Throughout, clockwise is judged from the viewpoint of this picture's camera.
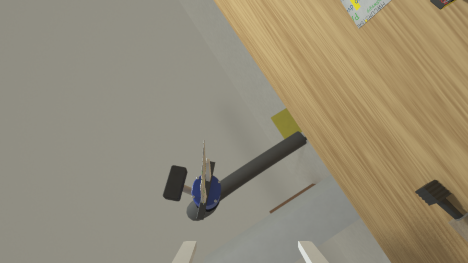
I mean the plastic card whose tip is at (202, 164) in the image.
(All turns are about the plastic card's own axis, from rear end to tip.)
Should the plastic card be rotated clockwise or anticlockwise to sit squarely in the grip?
Clockwise
